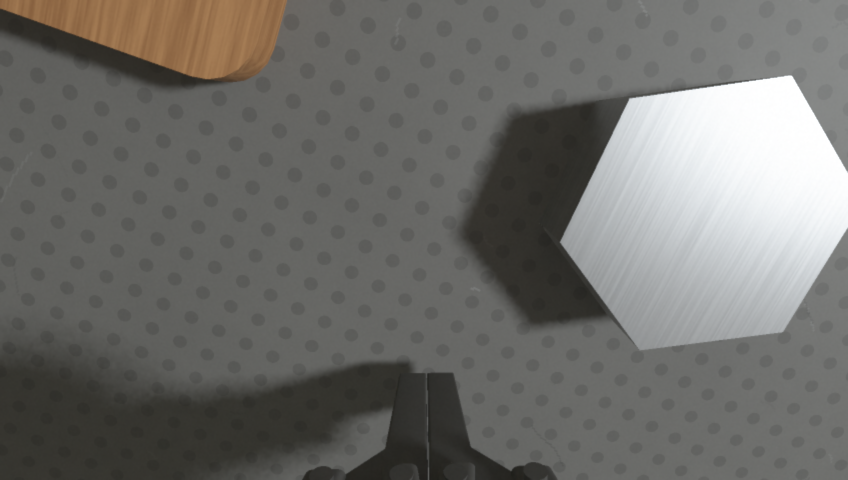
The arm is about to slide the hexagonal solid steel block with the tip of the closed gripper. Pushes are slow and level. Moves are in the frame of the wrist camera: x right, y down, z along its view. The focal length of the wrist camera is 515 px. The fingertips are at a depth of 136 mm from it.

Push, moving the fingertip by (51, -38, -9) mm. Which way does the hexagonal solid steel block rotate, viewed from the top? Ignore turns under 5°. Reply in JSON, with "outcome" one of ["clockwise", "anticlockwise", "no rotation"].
{"outcome": "no rotation"}
